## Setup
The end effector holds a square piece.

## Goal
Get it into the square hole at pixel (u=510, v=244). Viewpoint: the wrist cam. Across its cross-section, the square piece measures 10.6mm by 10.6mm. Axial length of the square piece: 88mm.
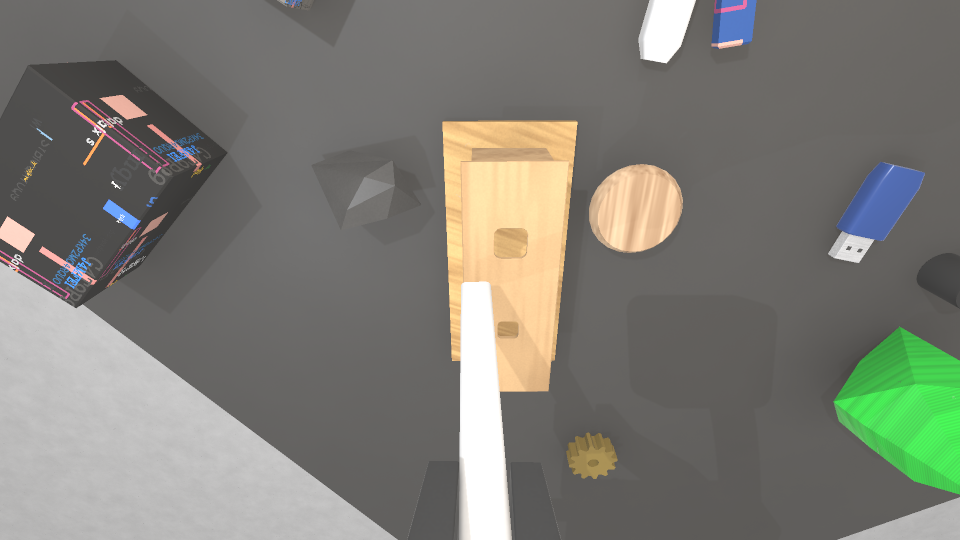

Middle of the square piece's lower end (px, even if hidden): (475, 292)
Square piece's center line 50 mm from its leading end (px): (480, 408)
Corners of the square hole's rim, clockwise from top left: (494, 228), (528, 228), (526, 258), (493, 259)
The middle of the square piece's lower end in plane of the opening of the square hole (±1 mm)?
No
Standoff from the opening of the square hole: 9.7 mm
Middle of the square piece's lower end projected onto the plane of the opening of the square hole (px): (476, 279)
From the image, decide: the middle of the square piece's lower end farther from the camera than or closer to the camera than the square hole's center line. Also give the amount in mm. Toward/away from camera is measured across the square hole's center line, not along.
Farther, 13.9 mm
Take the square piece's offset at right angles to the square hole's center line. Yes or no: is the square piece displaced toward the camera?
No
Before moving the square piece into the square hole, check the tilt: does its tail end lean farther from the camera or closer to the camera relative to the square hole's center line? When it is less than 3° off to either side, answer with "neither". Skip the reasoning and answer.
Farther
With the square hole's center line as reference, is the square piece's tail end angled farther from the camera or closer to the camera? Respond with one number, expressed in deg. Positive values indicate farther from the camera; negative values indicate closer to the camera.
7.8
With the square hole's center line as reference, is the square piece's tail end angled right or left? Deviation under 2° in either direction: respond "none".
none
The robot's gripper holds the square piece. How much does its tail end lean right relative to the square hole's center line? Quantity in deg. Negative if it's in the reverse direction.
1.1
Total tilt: 7.9°
